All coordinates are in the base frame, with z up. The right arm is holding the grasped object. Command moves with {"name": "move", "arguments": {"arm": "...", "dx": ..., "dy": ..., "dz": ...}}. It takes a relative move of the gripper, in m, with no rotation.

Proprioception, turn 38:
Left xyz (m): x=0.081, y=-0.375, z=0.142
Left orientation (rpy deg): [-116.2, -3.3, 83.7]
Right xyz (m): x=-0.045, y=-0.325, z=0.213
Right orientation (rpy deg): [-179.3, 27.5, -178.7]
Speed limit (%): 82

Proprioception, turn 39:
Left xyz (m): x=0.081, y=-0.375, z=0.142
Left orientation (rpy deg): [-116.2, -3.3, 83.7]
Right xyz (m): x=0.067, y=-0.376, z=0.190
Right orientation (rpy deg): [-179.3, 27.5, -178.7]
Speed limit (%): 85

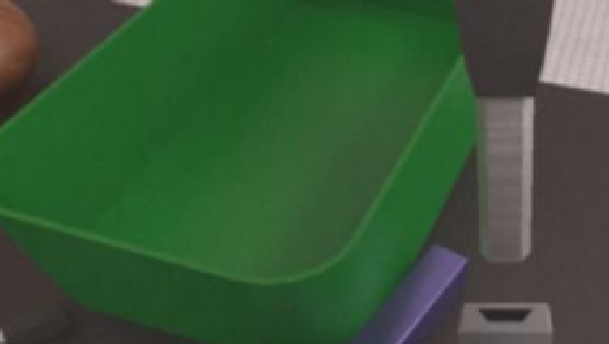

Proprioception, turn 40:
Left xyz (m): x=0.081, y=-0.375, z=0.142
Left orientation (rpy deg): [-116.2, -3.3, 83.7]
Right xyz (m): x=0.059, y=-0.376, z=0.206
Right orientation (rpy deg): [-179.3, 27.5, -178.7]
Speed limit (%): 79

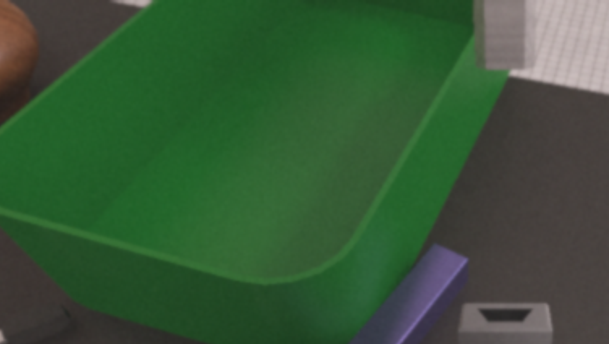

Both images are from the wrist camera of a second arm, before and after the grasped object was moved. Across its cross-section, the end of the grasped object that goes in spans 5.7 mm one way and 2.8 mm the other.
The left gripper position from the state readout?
x=0.081, y=-0.375, z=0.142
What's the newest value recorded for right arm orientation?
[-179.3, 27.5, -178.7]
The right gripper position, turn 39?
x=0.067, y=-0.376, z=0.190
